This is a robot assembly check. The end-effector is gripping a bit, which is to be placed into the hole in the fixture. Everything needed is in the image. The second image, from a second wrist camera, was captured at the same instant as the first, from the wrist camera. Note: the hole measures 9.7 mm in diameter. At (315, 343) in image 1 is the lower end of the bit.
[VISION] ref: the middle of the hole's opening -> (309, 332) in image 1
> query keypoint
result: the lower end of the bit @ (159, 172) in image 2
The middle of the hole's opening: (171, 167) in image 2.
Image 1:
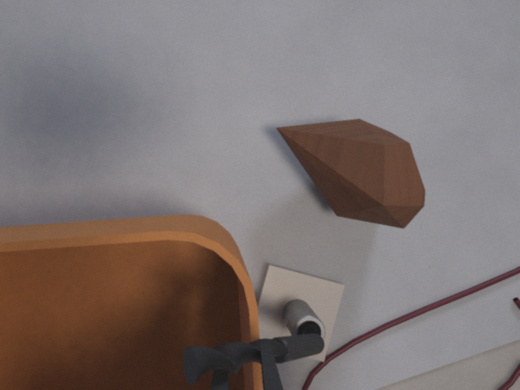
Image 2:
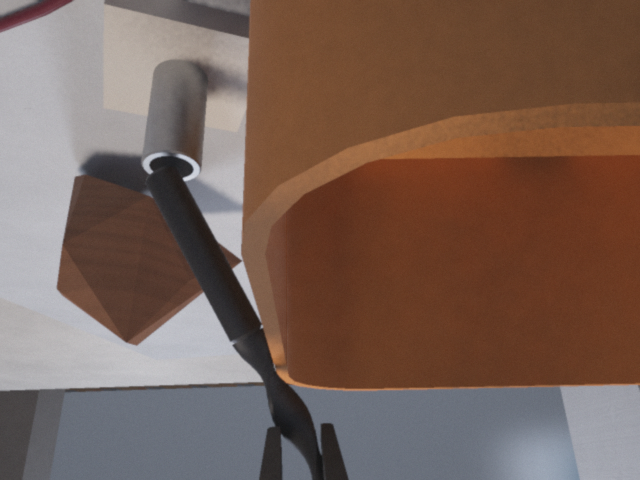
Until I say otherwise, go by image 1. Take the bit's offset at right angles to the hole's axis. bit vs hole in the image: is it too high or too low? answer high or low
low

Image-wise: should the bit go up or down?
Up

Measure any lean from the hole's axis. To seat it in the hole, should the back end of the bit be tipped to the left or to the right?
right

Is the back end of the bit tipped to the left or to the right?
left

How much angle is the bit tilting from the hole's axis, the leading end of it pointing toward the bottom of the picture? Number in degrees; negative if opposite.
15
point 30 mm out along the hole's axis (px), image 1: (329, 364)
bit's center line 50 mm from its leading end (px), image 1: (263, 352)
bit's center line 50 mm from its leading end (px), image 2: (271, 379)
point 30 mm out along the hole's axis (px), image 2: (158, 296)
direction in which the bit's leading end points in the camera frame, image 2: [-0.49, -0.87, 0.08]
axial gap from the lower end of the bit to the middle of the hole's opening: 3 mm
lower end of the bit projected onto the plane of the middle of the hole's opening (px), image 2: (161, 160)
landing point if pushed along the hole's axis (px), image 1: (313, 340)
